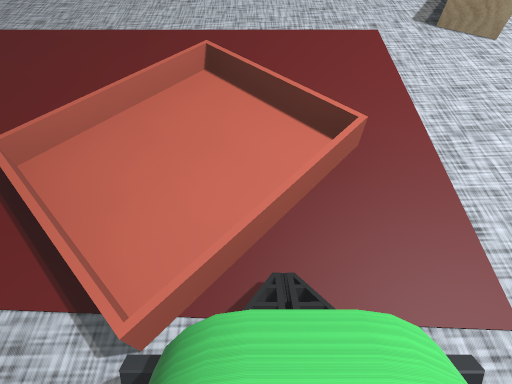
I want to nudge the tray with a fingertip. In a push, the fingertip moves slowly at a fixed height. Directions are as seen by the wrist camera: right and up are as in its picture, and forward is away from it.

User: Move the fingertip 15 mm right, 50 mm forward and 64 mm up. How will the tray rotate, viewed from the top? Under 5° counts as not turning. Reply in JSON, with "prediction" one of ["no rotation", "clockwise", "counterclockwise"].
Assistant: {"prediction": "counterclockwise"}

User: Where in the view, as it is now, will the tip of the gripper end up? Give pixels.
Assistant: (299, 155)

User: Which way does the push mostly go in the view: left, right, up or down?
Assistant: up

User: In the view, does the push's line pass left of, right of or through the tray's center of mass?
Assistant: Right of it

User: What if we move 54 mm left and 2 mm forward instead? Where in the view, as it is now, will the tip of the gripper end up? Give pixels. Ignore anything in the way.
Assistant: (165, 282)
